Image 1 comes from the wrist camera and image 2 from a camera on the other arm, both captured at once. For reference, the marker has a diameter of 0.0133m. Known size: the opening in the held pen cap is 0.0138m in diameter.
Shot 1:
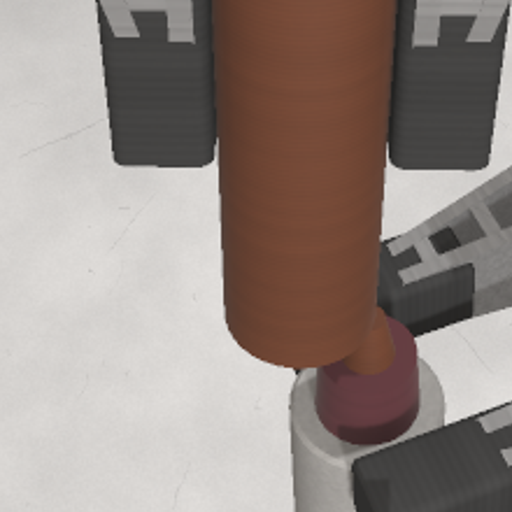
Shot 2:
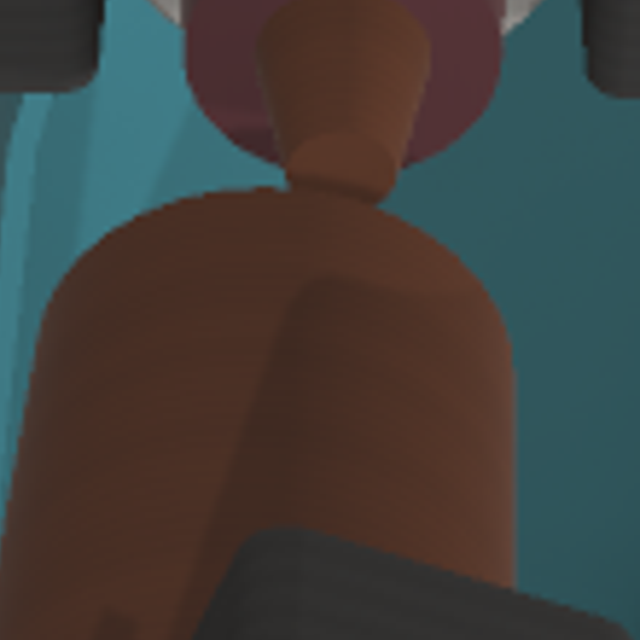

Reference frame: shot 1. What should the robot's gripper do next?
Swing the held pen cap's back end 3° to the near side, pivoting on its leading end. Move the held pen cap 8 mm right. Then guide it straight on.
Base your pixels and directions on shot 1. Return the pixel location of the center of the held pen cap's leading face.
[300, 310]
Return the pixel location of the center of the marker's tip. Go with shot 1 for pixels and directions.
[368, 317]
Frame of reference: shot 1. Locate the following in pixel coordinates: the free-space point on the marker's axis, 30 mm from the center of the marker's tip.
[371, 131]
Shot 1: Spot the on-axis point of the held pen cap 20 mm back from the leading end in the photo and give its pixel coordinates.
[301, 183]
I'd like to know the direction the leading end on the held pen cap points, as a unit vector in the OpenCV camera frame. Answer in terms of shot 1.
[-0.03, 0.78, 0.63]
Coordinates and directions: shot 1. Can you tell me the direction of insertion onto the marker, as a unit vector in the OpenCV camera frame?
[0.00, 0.75, 0.67]
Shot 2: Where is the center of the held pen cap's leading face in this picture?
[275, 368]
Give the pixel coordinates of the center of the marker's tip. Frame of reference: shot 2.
[341, 174]
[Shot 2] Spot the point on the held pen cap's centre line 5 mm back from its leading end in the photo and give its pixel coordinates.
[266, 464]
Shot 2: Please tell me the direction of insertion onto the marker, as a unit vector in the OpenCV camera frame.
[-0.02, -0.59, 0.81]
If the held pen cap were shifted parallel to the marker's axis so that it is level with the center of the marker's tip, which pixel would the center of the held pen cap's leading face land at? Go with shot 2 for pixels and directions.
[276, 328]
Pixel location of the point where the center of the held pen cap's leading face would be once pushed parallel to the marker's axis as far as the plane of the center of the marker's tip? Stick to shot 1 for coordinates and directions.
[300, 321]
